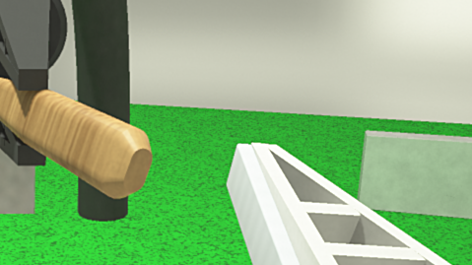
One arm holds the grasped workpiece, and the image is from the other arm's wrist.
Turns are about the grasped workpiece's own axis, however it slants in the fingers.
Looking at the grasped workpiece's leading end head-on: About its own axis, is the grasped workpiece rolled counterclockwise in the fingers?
No
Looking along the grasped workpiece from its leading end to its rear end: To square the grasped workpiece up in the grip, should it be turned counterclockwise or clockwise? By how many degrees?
Counterclockwise, 19°
